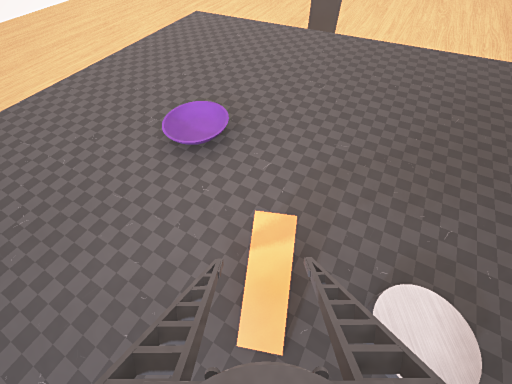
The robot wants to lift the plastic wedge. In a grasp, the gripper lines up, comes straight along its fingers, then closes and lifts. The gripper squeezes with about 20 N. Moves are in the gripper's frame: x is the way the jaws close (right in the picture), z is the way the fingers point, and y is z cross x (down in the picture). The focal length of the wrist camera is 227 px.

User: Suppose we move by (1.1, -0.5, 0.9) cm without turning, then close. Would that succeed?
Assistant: No

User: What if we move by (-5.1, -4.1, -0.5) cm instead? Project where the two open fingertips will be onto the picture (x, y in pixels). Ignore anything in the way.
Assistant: (147, 215) and (233, 213)

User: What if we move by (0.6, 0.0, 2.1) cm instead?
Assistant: (234, 248) and (305, 247)

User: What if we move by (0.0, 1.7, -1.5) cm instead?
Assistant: (221, 295) and (307, 294)

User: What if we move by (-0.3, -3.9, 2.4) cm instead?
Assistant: (221, 203) and (295, 201)
